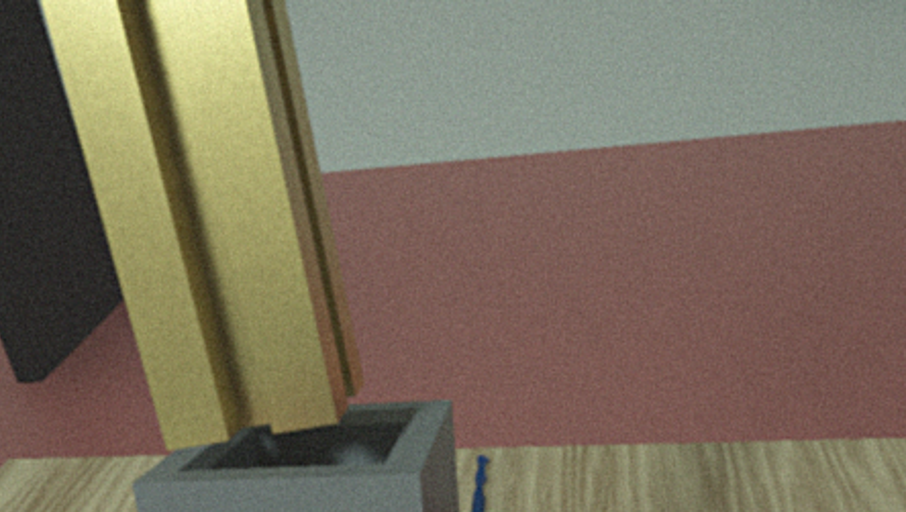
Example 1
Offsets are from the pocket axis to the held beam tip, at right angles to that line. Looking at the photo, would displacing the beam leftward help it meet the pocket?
No
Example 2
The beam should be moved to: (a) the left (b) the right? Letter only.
b
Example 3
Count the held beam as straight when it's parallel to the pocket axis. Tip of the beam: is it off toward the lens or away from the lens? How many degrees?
Toward the lens, 2°
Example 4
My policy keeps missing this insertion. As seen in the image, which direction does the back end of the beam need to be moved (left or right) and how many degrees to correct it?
Right, 6 degrees
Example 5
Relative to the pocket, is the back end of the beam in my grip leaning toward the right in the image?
No
